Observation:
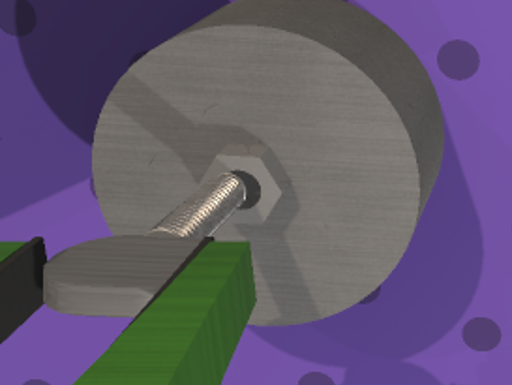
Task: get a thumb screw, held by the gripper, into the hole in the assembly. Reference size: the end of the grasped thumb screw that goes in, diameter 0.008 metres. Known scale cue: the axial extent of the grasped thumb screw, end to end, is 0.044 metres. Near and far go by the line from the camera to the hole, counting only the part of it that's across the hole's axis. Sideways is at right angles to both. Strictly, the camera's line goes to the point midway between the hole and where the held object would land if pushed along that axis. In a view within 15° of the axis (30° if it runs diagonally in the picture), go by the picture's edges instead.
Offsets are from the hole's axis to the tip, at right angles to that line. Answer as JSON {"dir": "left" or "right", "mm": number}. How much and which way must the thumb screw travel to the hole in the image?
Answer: {"dir": "right", "mm": 1.7}

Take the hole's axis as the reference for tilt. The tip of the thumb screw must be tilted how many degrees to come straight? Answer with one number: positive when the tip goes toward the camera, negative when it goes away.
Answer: +7°
